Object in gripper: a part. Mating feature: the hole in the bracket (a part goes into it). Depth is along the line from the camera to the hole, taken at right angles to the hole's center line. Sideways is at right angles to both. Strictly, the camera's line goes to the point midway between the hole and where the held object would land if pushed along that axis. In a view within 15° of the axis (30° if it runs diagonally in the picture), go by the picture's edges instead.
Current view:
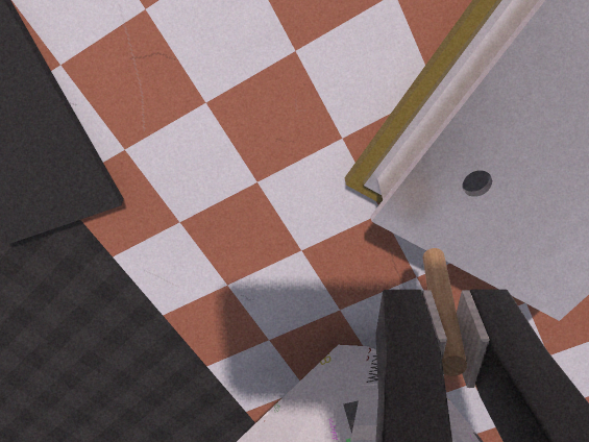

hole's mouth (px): (477, 183)
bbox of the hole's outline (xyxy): [462, 170, 492, 196]
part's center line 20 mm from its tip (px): (442, 305)
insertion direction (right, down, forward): [0.02, -0.63, 0.78]
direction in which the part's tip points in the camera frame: [0.12, -0.58, 0.81]
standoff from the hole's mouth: 10.8 mm
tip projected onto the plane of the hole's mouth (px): (425, 232)
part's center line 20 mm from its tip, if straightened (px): (450, 310)
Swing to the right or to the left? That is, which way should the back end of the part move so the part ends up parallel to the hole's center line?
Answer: right
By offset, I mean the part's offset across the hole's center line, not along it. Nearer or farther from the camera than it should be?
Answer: farther
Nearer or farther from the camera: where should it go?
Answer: nearer
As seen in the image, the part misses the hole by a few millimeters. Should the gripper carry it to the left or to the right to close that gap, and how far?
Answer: To the right, 15.4 mm
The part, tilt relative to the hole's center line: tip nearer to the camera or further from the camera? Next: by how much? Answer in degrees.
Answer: 5° further
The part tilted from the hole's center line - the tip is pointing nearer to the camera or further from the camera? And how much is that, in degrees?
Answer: 5° further
